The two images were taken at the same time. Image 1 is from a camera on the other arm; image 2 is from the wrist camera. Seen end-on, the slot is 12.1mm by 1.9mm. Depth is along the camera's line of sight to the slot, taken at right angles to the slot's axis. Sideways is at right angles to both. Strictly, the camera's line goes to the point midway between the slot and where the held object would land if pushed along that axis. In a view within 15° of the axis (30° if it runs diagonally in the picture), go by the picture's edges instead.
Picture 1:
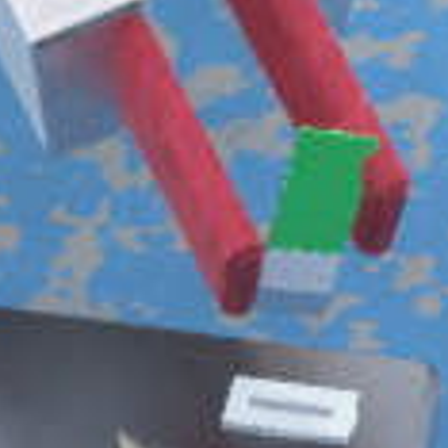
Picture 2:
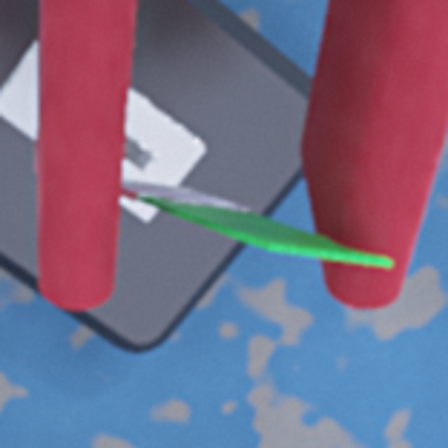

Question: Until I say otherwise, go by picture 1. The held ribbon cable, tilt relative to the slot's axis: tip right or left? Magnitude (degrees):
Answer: 16° left

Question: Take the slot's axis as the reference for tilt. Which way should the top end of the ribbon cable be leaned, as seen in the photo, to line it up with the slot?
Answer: Left

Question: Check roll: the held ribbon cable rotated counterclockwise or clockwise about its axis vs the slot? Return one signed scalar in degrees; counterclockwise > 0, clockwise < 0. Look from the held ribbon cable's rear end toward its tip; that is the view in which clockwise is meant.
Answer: 23

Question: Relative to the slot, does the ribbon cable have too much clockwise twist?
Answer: No.

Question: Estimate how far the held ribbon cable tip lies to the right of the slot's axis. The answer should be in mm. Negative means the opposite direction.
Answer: -0.5

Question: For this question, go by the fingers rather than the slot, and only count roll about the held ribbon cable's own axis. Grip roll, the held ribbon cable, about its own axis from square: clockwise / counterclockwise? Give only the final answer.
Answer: Clockwise

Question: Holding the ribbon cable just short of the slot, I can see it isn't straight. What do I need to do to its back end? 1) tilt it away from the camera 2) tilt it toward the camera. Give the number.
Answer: 2

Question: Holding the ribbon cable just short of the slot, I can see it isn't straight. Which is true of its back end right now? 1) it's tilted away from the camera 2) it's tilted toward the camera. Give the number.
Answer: 1

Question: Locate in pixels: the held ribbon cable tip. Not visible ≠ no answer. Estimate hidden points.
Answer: (285, 313)

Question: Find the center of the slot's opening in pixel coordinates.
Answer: (291, 406)

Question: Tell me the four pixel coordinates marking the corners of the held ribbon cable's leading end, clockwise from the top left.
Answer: (248, 308), (321, 314), (322, 317), (249, 311)

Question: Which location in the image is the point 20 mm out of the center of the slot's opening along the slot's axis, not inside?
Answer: (288, 311)

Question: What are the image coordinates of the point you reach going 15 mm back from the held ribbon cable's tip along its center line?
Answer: (314, 218)

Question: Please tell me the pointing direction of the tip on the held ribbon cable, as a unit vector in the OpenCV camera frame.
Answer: [-0.24, 0.70, 0.67]

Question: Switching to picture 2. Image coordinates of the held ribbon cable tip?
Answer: (132, 183)

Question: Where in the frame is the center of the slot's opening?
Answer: (101, 128)

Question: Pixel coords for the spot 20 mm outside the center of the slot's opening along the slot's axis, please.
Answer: (136, 190)

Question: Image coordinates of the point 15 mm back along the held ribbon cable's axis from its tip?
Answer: (231, 219)

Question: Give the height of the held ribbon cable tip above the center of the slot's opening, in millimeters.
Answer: 19.5

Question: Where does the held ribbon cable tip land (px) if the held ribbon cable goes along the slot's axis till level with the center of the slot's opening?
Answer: (98, 124)

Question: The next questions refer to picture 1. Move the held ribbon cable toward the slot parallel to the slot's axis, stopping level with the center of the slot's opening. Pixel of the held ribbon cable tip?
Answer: (288, 405)

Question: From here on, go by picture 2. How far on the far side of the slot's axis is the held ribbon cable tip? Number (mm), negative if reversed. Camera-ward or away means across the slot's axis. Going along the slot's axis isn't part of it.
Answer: -0.5
